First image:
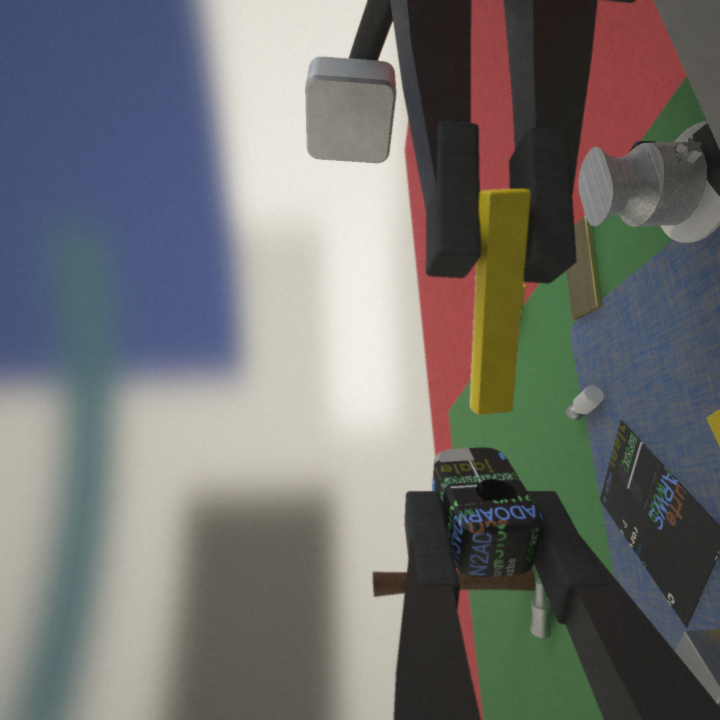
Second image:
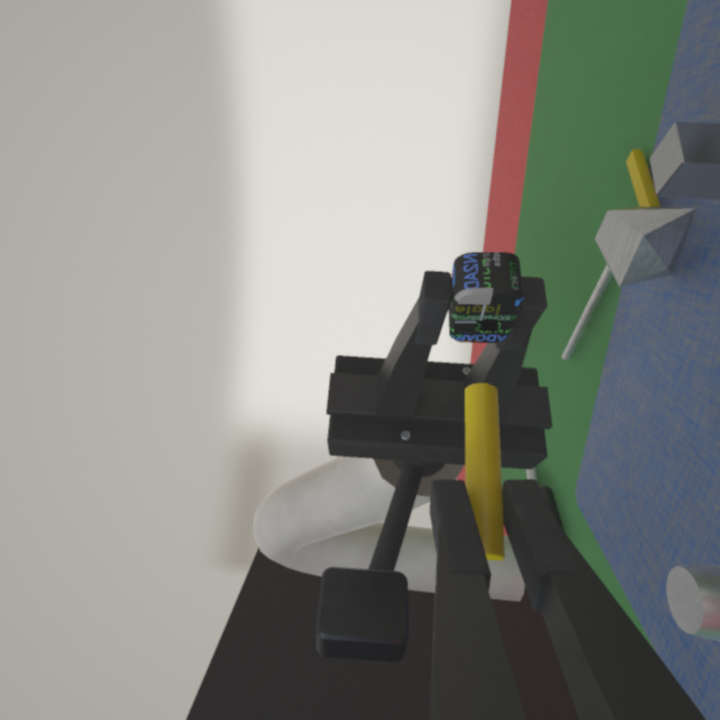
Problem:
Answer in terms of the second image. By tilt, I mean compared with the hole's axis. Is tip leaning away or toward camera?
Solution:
away
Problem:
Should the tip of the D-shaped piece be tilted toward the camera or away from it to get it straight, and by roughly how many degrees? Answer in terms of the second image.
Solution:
Toward the camera, 3°
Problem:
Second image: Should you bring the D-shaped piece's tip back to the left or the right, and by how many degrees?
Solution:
The left, 2°
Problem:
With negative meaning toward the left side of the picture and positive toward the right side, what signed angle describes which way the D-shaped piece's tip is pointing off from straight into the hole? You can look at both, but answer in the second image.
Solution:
+2°
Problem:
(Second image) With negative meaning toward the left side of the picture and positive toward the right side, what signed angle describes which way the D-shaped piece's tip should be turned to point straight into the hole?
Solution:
-2°
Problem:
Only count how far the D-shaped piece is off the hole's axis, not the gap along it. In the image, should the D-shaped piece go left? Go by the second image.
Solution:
No
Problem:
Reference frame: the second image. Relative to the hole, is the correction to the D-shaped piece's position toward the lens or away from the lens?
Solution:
Away from the lens
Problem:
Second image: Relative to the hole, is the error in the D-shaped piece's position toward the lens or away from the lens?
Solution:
Toward the lens
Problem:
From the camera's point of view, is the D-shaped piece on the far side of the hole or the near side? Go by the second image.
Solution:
The near side
